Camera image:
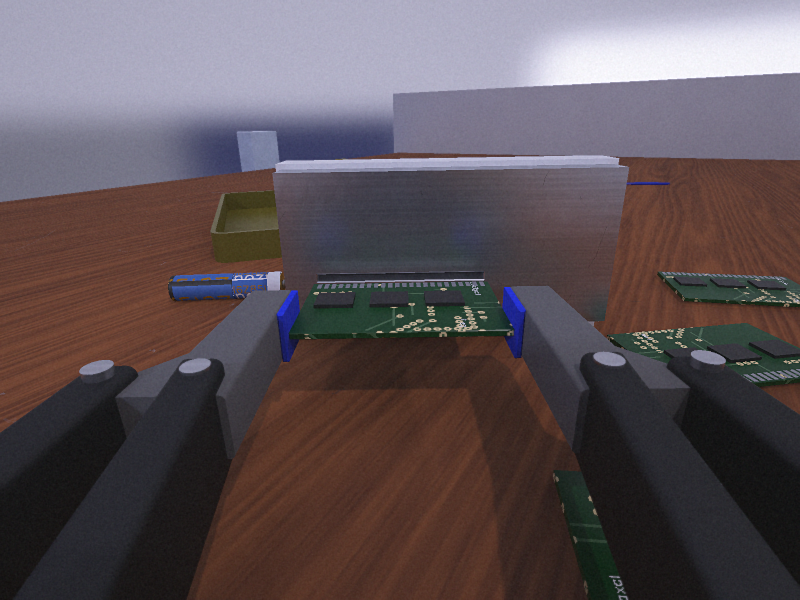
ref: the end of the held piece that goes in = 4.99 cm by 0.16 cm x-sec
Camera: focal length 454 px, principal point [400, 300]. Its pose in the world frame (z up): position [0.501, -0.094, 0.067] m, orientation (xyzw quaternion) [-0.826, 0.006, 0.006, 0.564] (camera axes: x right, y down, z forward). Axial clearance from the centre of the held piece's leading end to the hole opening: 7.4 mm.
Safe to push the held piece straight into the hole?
Yes. It's lined up and straight, so slide it straight in.

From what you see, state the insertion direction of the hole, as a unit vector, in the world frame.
[0.00, 1.00, 0.00]

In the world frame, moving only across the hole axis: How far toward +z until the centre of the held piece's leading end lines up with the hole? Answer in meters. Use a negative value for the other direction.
0.000

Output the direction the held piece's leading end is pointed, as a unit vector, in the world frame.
[0.00, 1.00, 0.00]
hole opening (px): [400, 276]
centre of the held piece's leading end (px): [400, 285]
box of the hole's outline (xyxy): [317, 271, 484, 281]
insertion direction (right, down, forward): [0.00, -0.36, 0.93]
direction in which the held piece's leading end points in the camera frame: [0.00, -0.36, 0.93]
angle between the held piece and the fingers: 0°
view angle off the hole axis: 18°
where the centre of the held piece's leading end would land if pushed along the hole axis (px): [400, 277]
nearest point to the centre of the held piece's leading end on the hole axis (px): [400, 285]
